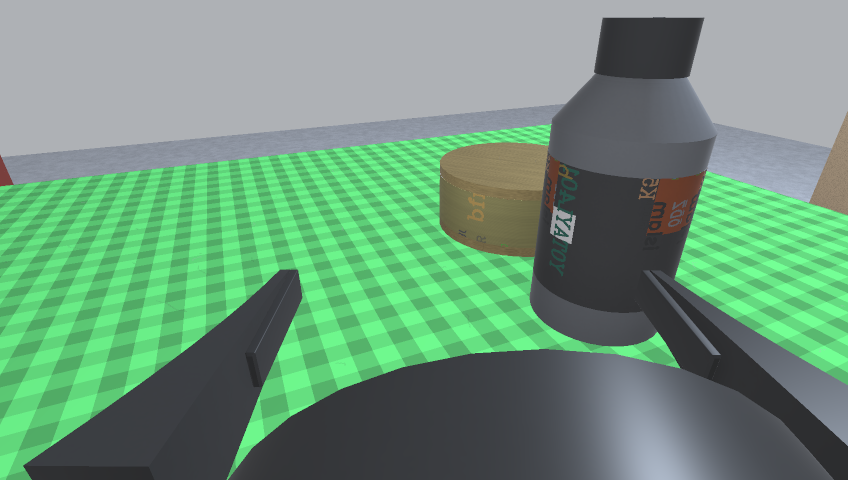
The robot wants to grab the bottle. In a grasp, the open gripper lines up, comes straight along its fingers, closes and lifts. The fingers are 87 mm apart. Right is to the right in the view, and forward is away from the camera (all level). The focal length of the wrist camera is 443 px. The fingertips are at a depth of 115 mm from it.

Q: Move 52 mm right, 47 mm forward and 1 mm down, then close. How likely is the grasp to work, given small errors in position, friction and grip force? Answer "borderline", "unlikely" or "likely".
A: likely

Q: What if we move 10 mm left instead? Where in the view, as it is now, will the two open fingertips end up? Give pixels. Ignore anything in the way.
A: (264, 283) and (600, 284)

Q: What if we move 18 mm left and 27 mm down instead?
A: (249, 363) and (552, 364)

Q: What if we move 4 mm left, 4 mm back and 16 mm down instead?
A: (287, 342) and (614, 343)

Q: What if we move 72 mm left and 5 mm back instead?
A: (7, 296) and (355, 297)
